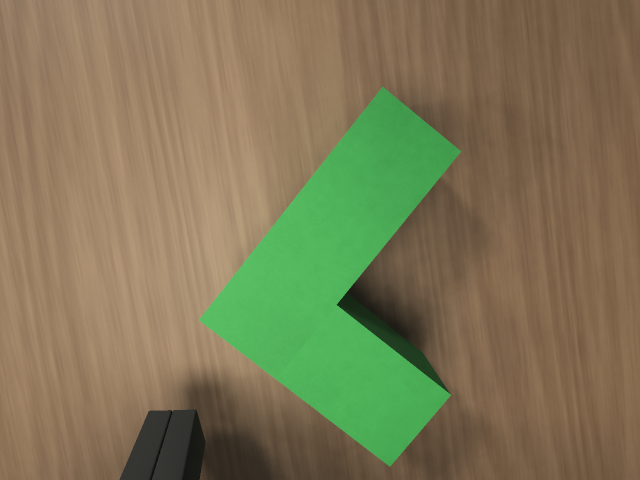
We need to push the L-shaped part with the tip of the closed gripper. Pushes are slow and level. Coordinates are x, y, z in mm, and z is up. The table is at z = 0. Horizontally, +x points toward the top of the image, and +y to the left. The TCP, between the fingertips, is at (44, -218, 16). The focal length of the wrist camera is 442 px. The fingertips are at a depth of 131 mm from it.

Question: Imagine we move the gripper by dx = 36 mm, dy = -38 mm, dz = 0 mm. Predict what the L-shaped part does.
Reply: It slides along with almost no turn.

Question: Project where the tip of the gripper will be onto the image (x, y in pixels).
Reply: (306, 307)

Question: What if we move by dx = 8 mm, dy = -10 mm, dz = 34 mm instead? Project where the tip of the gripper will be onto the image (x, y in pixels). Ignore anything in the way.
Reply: (173, 471)
